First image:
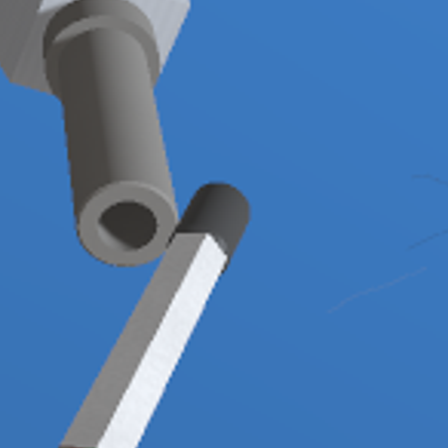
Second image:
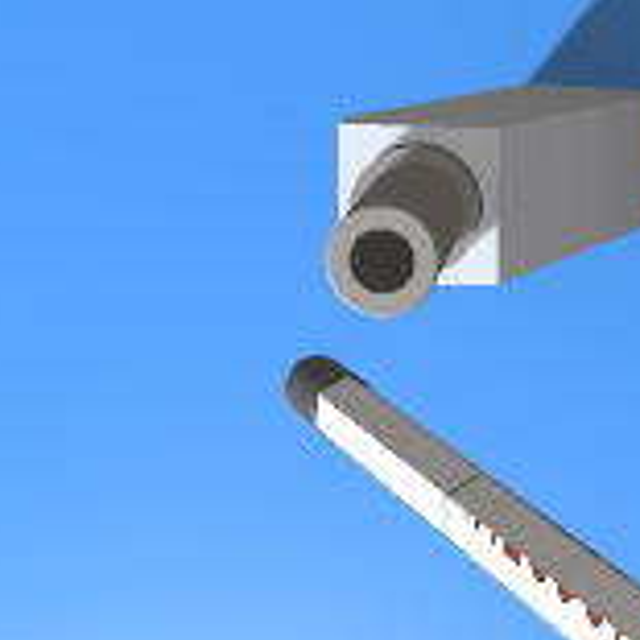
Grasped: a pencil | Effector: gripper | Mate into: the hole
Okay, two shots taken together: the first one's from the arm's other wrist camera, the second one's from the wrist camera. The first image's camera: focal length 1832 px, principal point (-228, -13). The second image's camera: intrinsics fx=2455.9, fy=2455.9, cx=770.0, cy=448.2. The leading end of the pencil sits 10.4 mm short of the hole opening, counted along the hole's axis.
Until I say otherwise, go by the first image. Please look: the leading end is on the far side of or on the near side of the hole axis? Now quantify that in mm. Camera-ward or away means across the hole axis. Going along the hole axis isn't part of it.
Near side, 8 mm
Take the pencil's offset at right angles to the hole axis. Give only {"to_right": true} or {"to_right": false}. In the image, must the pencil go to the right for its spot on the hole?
{"to_right": false}
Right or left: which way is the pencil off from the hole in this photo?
It's off to the right.
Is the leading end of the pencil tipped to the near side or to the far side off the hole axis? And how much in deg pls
Far side, 11°
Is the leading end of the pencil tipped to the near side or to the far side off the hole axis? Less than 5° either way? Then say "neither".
Far side
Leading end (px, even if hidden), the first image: (222, 206)
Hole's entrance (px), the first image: (127, 226)
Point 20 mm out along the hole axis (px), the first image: (141, 318)
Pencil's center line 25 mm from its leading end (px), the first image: (174, 300)
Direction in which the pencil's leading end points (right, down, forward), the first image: [0.42, -0.31, 0.85]
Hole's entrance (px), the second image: (382, 261)
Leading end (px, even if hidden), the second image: (315, 384)
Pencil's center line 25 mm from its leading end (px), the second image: (373, 430)
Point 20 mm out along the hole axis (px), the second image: (364, 289)
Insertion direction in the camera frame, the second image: [-0.06, -0.22, 0.97]
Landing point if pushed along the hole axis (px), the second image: (326, 367)
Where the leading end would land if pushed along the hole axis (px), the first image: (211, 161)
